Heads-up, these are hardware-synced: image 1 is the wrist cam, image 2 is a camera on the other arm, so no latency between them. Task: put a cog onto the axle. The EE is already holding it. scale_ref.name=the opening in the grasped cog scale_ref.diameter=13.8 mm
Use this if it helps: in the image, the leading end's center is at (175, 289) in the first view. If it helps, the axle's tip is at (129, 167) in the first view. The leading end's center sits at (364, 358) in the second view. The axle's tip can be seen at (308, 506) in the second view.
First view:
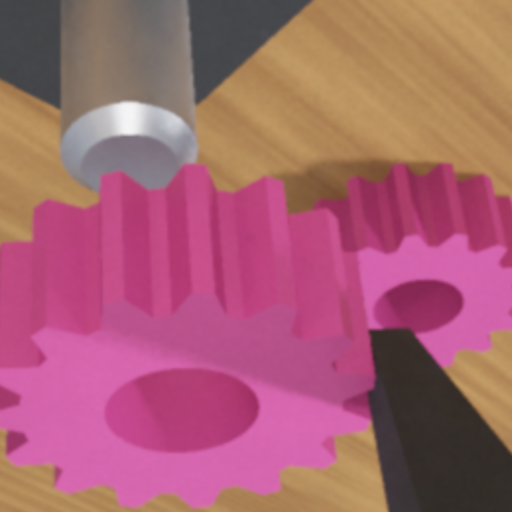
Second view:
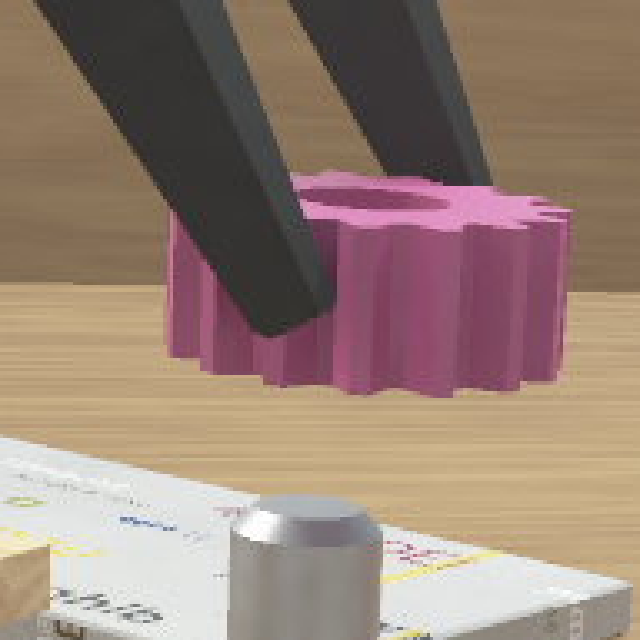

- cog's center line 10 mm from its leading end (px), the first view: (180, 377)
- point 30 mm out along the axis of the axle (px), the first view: (137, 427)
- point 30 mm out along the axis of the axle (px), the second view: (322, 160)
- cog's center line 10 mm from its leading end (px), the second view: (369, 242)
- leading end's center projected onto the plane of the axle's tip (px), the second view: (357, 503)
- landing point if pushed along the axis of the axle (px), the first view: (170, 185)

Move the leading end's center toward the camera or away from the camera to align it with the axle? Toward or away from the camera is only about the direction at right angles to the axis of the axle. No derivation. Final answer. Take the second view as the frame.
toward
